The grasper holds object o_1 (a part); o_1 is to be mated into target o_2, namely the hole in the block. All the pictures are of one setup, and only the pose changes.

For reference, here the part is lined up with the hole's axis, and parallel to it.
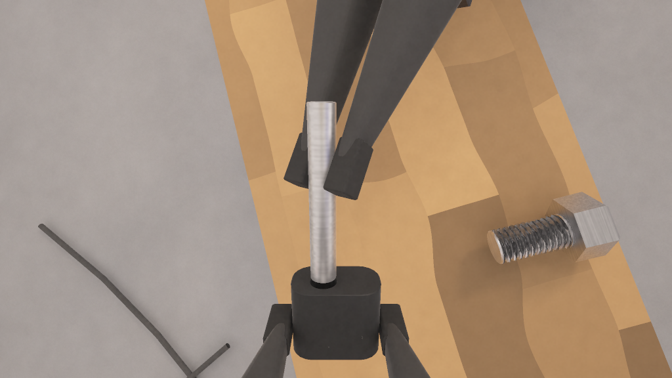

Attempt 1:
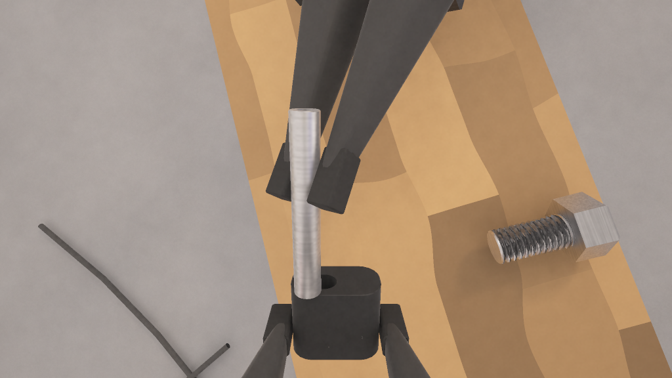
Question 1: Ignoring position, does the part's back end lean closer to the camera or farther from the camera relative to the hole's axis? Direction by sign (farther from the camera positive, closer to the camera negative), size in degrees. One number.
-3

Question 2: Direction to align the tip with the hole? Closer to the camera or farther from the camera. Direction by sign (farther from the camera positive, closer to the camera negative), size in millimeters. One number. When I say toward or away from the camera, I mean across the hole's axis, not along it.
6.3

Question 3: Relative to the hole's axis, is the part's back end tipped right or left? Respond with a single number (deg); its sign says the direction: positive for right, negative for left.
1

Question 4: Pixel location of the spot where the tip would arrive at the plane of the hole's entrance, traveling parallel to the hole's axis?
(307, 291)

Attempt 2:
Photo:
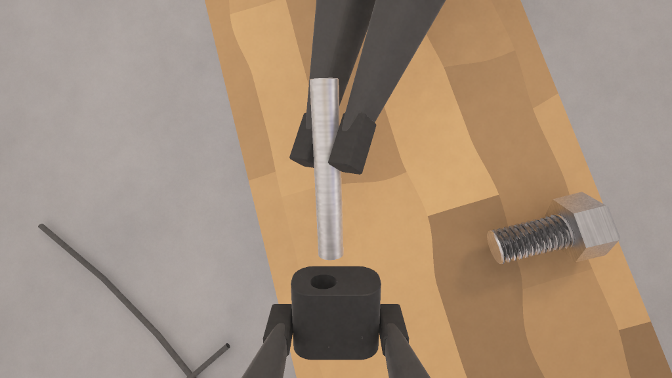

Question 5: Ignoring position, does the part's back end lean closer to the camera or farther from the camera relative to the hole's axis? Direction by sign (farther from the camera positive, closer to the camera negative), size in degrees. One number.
1

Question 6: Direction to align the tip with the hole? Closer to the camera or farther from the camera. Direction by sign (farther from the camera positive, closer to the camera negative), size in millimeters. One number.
-3.7

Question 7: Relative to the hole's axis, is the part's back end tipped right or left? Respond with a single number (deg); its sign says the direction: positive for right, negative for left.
-2

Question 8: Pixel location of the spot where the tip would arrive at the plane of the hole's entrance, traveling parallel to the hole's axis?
(331, 276)
